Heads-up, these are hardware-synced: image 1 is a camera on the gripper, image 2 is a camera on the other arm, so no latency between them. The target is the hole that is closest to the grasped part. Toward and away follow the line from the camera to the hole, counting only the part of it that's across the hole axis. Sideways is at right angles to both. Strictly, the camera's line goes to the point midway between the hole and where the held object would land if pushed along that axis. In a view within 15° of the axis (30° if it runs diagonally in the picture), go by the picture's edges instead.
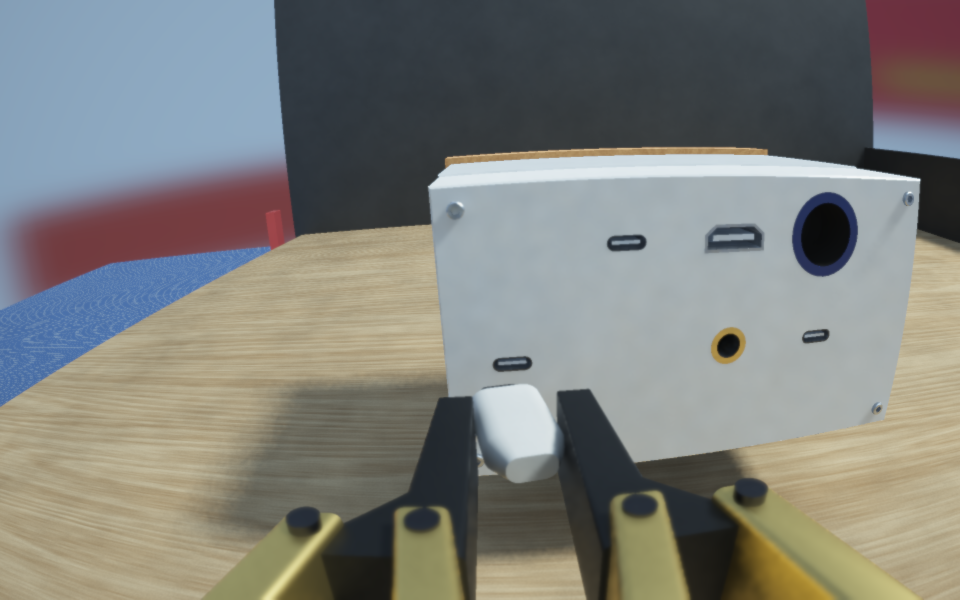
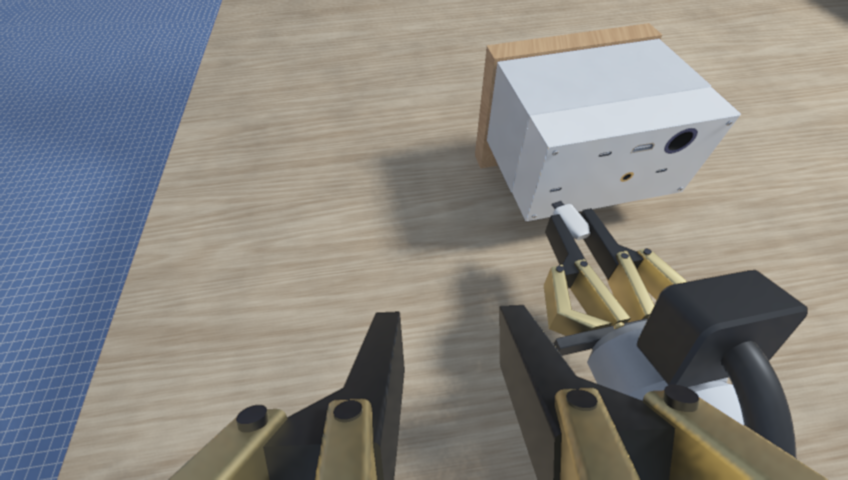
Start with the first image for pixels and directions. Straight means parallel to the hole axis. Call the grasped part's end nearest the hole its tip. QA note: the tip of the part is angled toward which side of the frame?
Left
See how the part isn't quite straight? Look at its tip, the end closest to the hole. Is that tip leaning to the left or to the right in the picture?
Left
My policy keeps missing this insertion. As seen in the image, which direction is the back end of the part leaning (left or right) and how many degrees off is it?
Right, 9 degrees
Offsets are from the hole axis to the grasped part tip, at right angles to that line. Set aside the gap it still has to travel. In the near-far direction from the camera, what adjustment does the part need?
Move it nearer the camera.
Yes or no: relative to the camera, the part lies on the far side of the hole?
Yes
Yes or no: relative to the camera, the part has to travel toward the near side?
Yes
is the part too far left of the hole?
yes
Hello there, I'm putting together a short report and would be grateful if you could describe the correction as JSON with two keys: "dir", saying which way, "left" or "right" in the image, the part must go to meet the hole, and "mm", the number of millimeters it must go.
{"dir": "right", "mm": 4}
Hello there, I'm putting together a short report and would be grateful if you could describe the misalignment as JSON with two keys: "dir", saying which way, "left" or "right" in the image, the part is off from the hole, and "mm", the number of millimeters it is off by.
{"dir": "left", "mm": 4}
